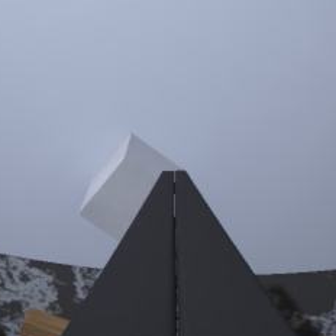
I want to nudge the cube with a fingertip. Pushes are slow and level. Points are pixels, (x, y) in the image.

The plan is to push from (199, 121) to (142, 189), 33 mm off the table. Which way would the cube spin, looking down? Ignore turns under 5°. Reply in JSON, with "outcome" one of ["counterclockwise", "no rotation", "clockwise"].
{"outcome": "no rotation"}
